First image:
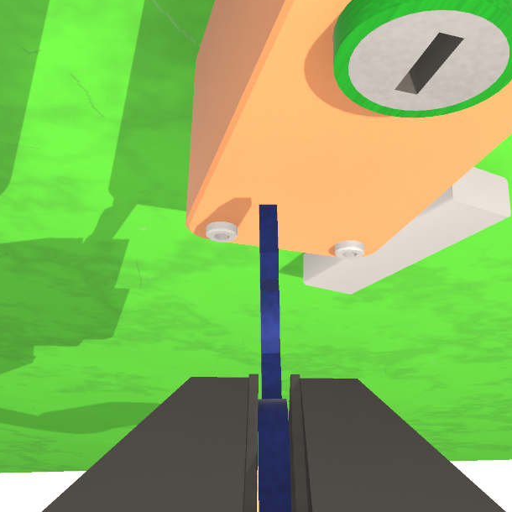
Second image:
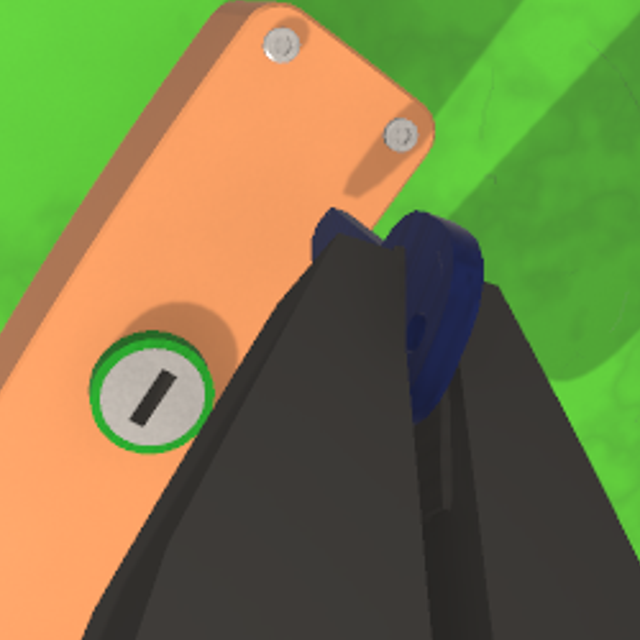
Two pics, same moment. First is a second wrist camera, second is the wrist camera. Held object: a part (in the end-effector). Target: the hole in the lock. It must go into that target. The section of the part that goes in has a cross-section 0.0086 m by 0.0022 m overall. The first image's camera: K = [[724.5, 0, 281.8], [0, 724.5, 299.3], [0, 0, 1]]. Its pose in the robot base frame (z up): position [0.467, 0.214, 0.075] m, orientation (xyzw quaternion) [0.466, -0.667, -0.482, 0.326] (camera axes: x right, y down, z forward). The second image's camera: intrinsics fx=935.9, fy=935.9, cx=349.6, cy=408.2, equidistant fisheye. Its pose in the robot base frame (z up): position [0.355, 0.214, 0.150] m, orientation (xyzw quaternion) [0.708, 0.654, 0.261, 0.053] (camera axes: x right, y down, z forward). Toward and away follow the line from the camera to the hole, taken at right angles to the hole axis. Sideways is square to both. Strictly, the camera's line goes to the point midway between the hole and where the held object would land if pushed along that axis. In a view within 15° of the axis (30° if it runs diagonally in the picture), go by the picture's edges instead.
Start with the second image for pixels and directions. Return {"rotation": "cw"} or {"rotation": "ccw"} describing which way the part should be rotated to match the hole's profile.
{"rotation": "cw"}
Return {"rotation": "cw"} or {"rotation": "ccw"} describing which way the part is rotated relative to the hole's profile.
{"rotation": "ccw"}
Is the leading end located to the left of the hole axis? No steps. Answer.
No
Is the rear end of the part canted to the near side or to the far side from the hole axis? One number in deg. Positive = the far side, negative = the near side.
-2
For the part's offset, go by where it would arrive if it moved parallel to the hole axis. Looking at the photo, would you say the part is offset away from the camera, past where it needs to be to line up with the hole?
No
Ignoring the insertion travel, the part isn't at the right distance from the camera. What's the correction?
Move it farther from the camera.
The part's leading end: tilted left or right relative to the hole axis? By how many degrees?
Right, 1°
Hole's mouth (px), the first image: (427, 65)
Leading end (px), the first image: (267, 208)
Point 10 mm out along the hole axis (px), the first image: (433, 160)
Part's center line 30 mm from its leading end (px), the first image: (272, 443)
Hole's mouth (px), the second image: (152, 398)
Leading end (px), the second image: (321, 234)
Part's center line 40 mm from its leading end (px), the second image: (424, 331)
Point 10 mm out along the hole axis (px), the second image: (161, 430)
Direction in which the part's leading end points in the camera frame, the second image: [-0.27, -0.40, 0.88]
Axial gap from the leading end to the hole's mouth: 1.1 mm
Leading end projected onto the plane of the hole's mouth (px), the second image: (319, 232)
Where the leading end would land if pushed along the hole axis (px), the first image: (268, 200)
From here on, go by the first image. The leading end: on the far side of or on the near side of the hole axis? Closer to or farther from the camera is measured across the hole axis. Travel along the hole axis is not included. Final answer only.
Far side
